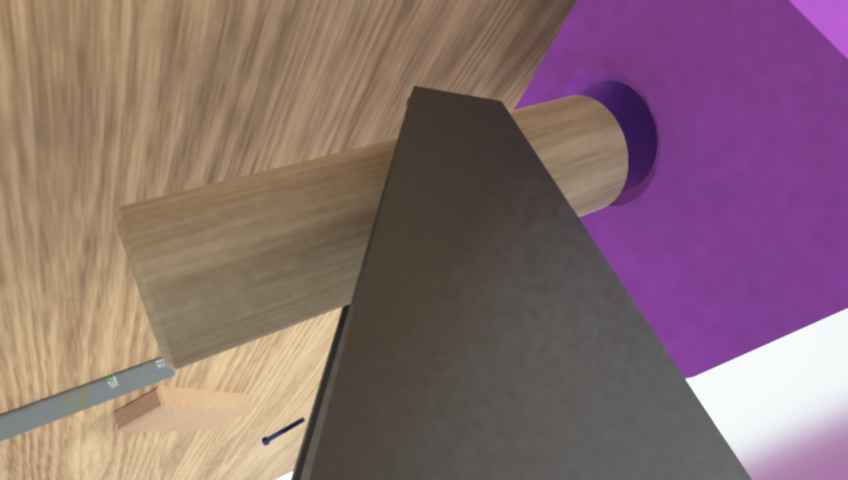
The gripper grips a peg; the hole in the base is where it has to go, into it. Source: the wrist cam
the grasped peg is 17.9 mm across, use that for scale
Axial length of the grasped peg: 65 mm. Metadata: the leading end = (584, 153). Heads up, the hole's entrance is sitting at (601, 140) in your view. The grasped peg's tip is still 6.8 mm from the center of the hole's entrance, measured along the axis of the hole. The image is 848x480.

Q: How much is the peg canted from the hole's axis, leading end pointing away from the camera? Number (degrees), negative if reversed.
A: 0

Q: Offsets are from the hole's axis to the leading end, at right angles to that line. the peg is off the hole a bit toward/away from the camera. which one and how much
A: toward, 2.6 mm

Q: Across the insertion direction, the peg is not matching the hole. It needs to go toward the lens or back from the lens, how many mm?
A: Back from the lens, 2.6 mm.

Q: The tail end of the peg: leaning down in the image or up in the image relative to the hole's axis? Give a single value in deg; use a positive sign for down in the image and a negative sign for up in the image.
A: 0

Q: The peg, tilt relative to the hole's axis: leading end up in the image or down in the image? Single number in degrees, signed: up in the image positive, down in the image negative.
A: 0

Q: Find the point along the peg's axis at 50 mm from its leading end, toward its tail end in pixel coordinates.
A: (274, 249)

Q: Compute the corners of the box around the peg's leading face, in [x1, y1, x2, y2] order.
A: [548, 100, 627, 203]

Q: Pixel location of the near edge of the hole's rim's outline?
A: (646, 125)

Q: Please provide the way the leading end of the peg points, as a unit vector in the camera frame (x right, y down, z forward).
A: [0.84, -0.29, 0.45]

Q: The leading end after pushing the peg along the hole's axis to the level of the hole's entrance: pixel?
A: (615, 143)
